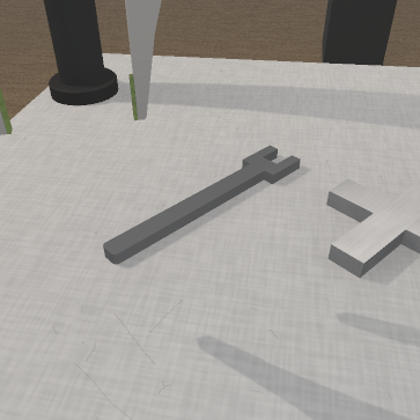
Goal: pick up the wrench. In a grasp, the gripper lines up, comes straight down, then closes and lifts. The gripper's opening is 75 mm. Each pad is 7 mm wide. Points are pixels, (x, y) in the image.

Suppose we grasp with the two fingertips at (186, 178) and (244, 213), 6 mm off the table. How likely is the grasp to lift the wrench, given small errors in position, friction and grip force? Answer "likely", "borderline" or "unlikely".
likely
